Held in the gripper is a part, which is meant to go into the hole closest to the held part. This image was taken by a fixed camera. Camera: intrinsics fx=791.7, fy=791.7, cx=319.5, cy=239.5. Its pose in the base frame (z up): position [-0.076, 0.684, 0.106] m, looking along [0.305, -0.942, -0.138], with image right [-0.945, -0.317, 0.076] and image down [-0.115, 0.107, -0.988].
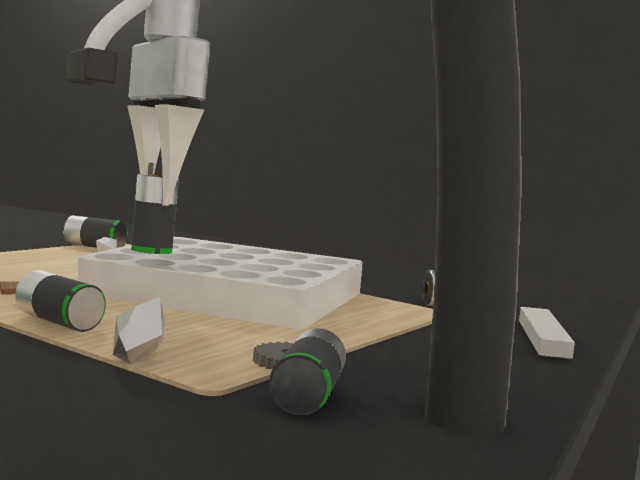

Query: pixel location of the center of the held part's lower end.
[151, 251]

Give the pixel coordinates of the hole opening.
[154, 262]

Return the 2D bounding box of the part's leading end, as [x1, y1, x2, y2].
[131, 248, 172, 254]

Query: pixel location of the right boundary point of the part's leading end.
[172, 252]

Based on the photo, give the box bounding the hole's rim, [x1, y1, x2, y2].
[134, 258, 175, 266]

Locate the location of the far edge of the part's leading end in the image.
[151, 248]

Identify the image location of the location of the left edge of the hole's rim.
[134, 261]

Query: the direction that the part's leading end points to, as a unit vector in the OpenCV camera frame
[-0.11, 0.99, 0.09]

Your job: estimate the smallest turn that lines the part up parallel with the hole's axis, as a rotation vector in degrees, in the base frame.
[-3, 1, 0]

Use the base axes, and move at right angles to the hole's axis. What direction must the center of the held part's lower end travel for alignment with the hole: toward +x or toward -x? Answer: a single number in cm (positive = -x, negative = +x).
-0.37

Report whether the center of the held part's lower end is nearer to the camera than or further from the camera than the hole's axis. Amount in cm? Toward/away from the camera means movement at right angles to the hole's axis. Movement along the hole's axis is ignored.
Unclear from this view: somewhere between 1.50 cm nearer and 0.40 cm further. A closer look or another angle would help.

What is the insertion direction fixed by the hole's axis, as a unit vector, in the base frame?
[0.00, 0.00, -1.00]

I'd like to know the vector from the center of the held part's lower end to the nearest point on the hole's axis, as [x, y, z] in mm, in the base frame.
[3.7, -12.3, 0.0]

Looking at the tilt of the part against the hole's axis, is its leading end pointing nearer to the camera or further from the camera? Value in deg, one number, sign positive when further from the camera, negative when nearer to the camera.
-3

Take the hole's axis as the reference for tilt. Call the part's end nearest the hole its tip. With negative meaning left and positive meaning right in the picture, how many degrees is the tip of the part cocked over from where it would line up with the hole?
-2°

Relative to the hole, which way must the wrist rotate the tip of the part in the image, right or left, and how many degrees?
Right, 2 degrees

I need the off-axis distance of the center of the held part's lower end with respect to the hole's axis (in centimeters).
1.28 cm

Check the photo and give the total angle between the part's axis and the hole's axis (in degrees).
3 degrees
